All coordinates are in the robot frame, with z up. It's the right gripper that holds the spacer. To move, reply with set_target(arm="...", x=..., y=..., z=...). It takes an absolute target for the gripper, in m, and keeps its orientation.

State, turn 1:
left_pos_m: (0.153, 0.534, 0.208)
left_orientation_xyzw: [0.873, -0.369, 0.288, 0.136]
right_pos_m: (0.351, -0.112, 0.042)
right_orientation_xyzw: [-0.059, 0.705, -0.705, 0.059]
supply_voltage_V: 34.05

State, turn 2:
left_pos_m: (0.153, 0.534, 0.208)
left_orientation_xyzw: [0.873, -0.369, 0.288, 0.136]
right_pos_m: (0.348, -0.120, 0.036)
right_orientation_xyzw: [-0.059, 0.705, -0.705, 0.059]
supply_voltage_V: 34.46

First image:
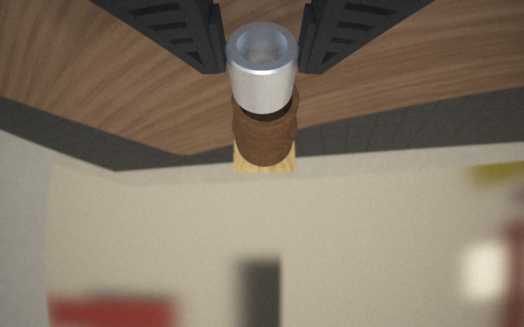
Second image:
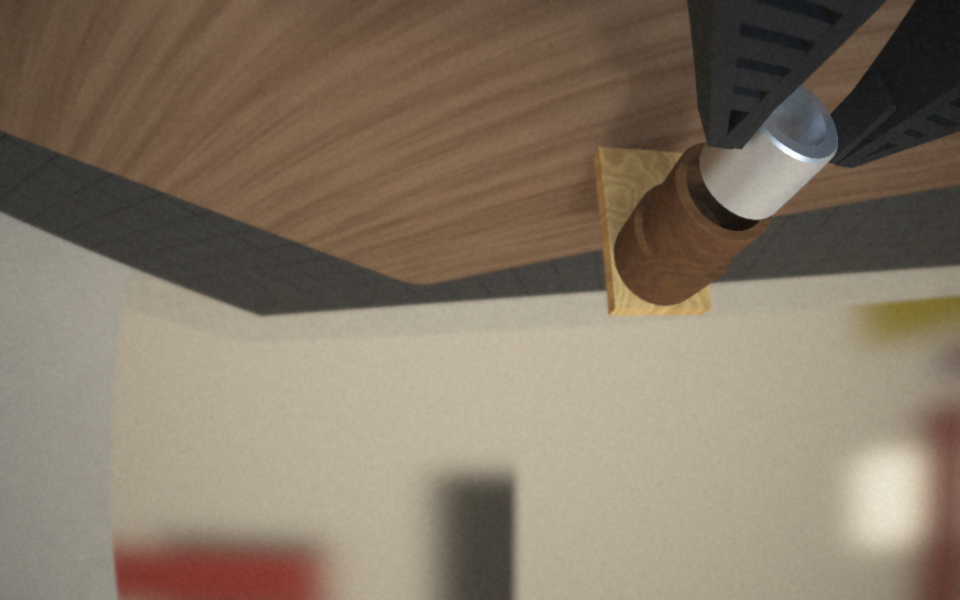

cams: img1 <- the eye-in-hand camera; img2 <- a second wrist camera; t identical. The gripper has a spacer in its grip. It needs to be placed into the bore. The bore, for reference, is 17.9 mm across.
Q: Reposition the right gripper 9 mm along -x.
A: set_target(arm="right", x=0.339, y=-0.120, z=0.036)
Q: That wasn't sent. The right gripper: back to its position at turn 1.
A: set_target(arm="right", x=0.351, y=-0.112, z=0.042)
